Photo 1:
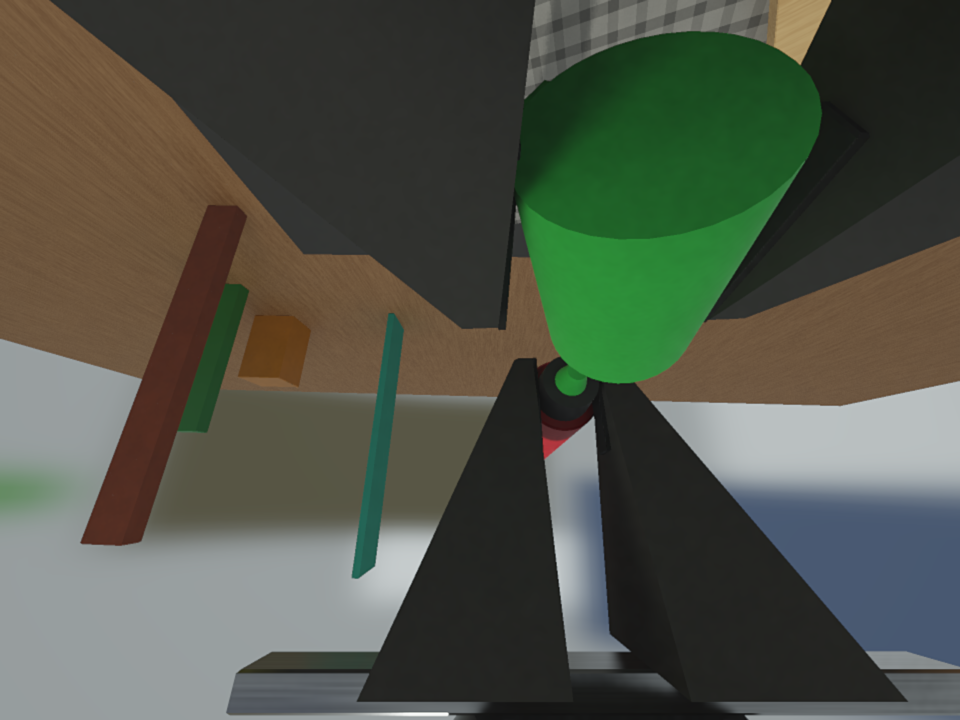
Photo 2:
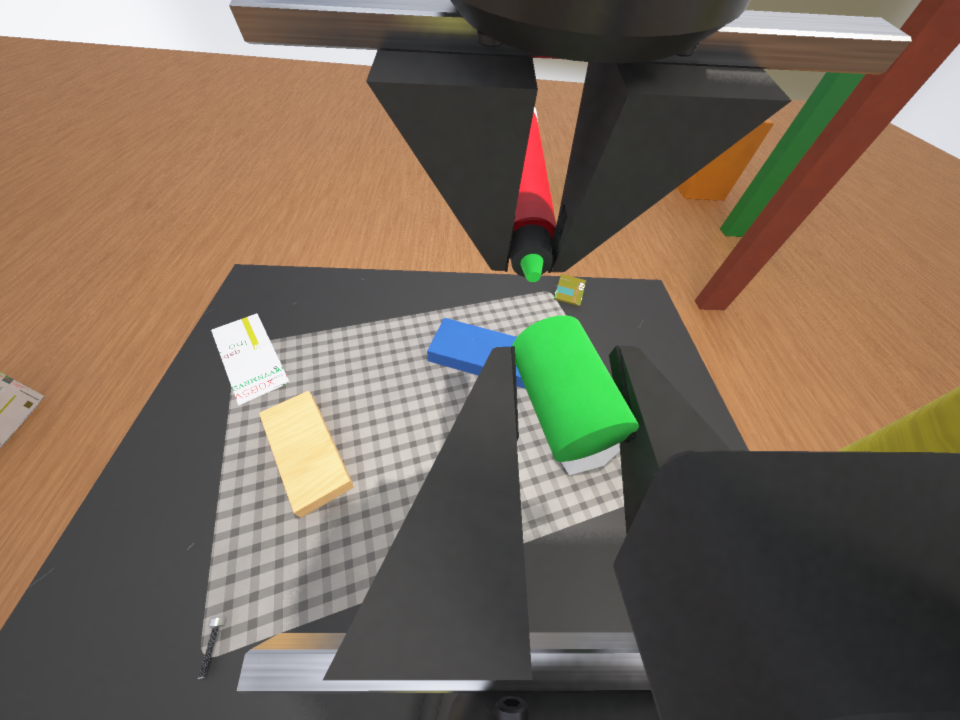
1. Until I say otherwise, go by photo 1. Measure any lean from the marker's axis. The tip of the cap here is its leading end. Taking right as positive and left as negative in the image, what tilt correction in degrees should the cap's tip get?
-16°
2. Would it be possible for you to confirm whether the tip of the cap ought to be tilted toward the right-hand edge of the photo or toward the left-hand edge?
It ought to be tilted toward the left-hand edge.
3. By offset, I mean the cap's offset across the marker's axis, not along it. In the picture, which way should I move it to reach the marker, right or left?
right
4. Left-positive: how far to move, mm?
-0.9 mm
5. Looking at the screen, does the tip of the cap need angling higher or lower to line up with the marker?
Lower
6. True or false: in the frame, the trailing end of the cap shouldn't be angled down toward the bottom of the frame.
True
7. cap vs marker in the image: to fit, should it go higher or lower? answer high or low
high
